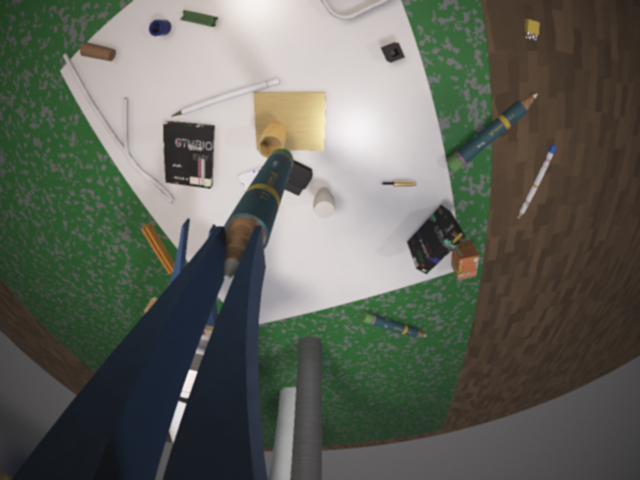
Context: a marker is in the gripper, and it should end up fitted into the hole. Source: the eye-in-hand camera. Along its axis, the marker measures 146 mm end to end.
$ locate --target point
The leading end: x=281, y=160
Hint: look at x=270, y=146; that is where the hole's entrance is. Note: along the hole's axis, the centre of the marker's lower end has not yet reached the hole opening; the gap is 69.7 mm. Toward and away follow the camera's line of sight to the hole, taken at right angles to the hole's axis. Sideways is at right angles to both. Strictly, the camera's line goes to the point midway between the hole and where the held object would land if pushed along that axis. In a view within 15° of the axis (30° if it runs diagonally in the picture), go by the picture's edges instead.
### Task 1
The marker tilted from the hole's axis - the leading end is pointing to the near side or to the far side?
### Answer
far side
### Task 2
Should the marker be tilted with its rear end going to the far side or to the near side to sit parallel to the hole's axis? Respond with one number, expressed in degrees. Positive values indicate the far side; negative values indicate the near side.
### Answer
9
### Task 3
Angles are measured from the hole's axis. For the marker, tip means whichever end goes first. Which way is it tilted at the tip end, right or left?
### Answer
right
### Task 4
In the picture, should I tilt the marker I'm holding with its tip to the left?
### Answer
Yes
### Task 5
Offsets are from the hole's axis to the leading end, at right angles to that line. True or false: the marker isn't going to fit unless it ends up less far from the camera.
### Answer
False
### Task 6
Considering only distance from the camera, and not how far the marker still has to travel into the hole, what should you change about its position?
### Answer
Move it farther from the camera
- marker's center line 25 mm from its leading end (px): x=276, y=169
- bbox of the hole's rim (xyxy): [260, 137, 280, 156]
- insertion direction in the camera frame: [0.00, -0.62, 0.79]
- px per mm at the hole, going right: 1.0
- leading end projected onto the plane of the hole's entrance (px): x=289, y=131
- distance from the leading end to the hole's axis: 24.8 mm
